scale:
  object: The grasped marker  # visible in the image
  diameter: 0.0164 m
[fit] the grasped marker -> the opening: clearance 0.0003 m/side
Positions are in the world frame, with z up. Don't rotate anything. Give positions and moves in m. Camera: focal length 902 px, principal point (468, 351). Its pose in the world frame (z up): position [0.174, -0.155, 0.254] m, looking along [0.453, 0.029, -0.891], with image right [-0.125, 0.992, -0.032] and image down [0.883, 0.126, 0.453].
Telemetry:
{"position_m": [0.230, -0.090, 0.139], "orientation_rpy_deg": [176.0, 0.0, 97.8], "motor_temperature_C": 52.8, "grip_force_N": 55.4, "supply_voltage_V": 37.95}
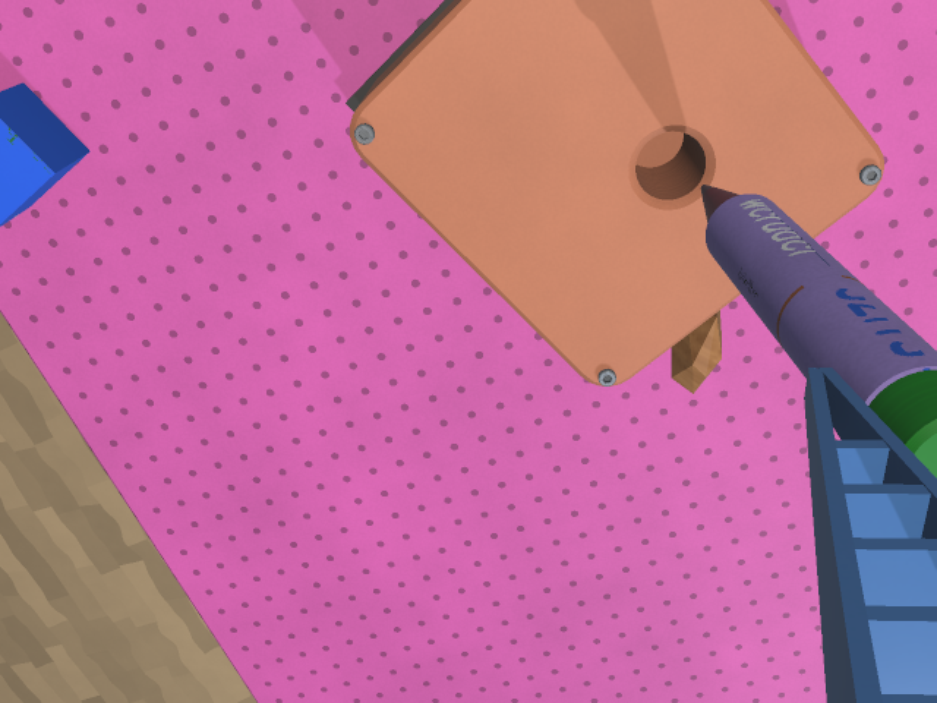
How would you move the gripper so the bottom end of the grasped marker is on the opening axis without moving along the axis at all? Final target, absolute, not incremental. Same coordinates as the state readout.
[0.227, -0.098, 0.139]
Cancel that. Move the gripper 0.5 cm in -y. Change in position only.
[0.000, -0.005, 0.000]
